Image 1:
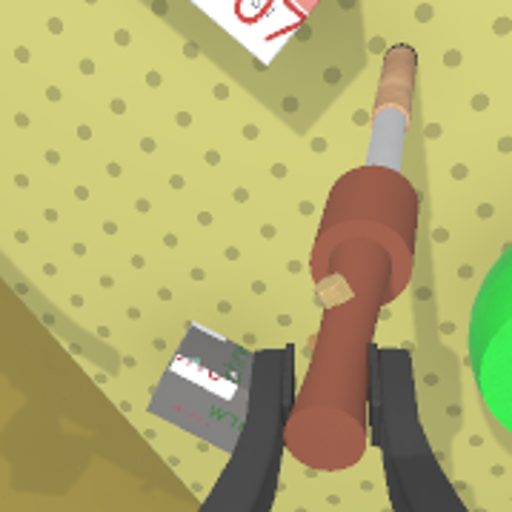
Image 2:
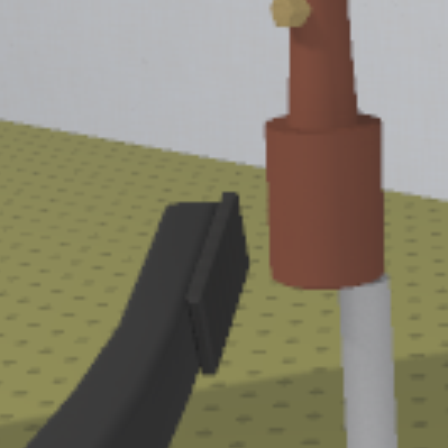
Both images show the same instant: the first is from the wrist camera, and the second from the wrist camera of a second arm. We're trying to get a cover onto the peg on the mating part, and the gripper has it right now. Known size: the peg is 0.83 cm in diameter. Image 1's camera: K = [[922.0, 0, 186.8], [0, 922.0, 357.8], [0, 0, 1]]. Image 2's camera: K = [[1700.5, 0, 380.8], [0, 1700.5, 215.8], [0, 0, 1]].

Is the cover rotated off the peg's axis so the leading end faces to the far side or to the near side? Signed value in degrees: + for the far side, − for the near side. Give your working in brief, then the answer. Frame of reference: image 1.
If it were straight, the cover would be seen about 24° from end-on
It's seen about 25° from end-on
Its back end leans 25 - 24 = 1° to the far side, so its leading end points to the near side
=> -1
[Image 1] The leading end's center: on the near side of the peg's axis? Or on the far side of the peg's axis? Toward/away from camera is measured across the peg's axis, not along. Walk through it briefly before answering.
Image 1: leading end at [372, 207], peg at [371, 231]
Image 2: leading end at [327, 273], peg at [363, 277]
Let g be the gap along the axis, d the offset away from image 1's camera, and s the offset to the right in image 1
s ≈ -0.7 mm
In image 1 it looks -4.7 mm out along the axis: 0.43 g + 0.9 d = -4.7
In image 2 it looks 1.0 mm out along the axis: 0.96 g + 0.01 d + 0.27 s = 1.0
Solving: g = 1.3 mm, d = -5.8 mm
=> near side
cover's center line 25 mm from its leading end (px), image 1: [360, 266]
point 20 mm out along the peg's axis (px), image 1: [364, 276]
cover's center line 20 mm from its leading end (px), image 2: [323, 152]
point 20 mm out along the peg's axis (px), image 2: [357, 156]
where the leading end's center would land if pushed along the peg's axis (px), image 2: [328, 281]
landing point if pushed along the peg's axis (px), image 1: [372, 204]
